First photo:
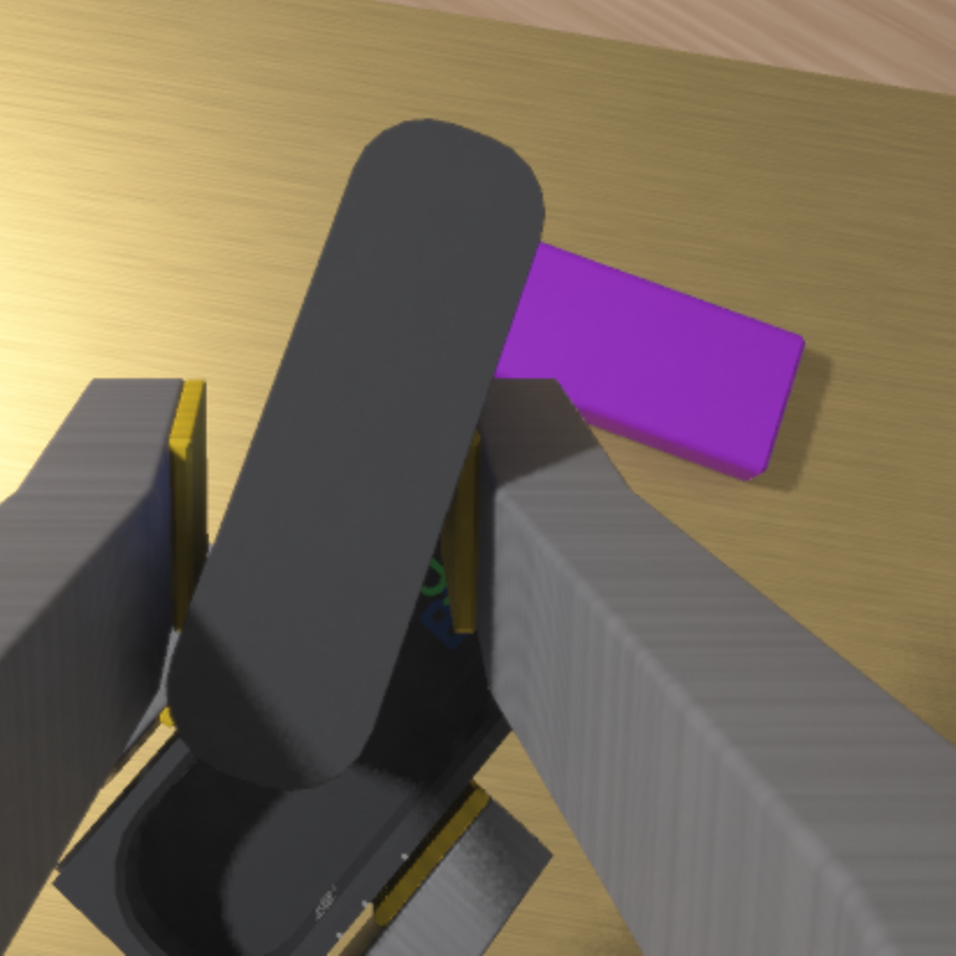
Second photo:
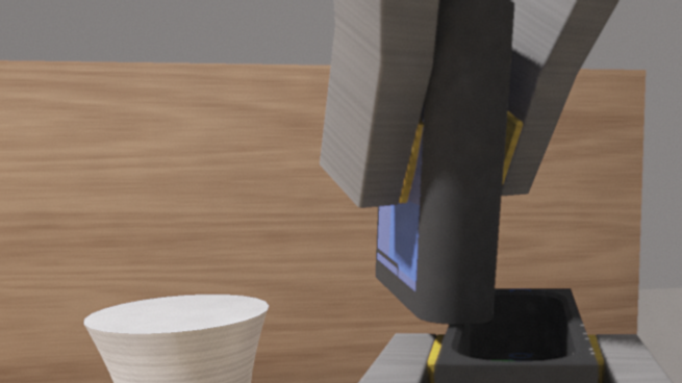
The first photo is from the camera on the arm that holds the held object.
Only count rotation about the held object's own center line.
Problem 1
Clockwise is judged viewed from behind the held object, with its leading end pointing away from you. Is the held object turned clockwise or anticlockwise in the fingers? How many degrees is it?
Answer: 20° clockwise

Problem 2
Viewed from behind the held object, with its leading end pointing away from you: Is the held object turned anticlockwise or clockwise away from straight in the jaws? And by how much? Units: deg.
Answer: 20° clockwise

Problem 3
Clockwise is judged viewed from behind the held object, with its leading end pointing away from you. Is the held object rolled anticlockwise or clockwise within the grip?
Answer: Clockwise

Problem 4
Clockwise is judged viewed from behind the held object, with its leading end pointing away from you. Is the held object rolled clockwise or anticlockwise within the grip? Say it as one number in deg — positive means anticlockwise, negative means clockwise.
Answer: -20
